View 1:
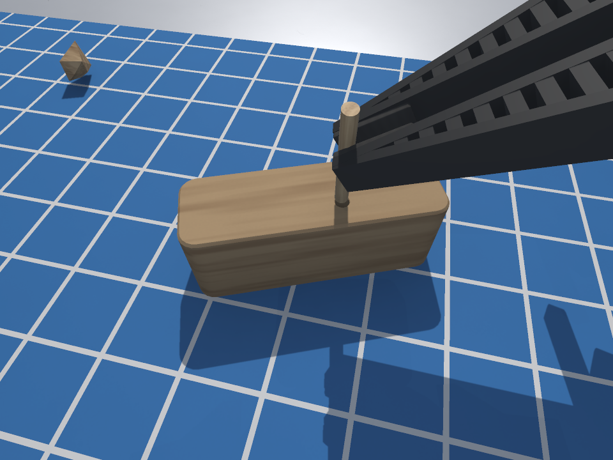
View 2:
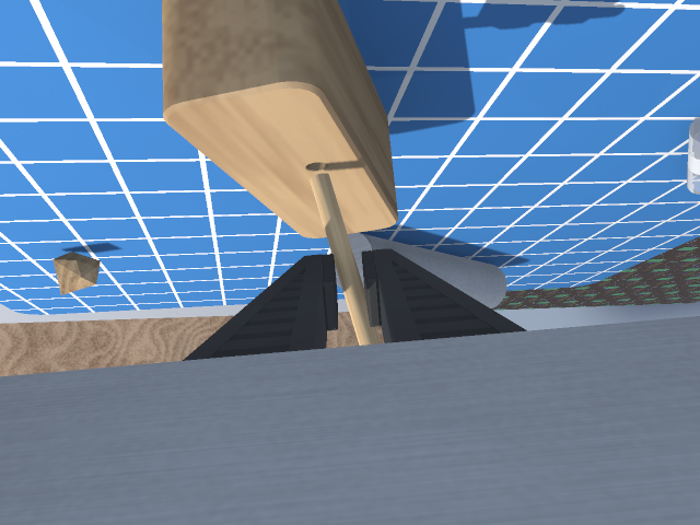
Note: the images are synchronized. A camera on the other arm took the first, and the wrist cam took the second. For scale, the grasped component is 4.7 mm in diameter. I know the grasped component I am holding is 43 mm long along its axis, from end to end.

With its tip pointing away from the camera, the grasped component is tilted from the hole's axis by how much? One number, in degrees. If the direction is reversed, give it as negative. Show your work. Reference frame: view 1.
Tip at (341, 197)
30 mm back along its center line: (347, 142)
If it were straight, that would be at (348, 126)
The difference has a component of 14.2 px closer to the camera
At about 2.3 px/mm, that's 14.2 / 2.3 = 6.2 mm
Its rear end leans asin(6.2 / 30) = 12° that way, so its tip points farther from the camera
=> 12
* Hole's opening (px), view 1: (342, 201)
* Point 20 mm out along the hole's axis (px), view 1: (346, 158)
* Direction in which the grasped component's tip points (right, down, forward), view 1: [0.03, 0.43, 0.90]
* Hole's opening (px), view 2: (317, 167)
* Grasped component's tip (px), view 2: (319, 177)
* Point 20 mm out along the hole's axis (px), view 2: (323, 248)
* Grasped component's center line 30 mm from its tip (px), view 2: (356, 298)
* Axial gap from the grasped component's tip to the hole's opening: 2.5 mm
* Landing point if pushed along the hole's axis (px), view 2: (318, 167)
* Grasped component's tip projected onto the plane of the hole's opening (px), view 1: (340, 202)
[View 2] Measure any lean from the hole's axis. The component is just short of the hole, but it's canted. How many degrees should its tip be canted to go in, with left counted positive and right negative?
-12°
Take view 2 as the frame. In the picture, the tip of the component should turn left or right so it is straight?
right
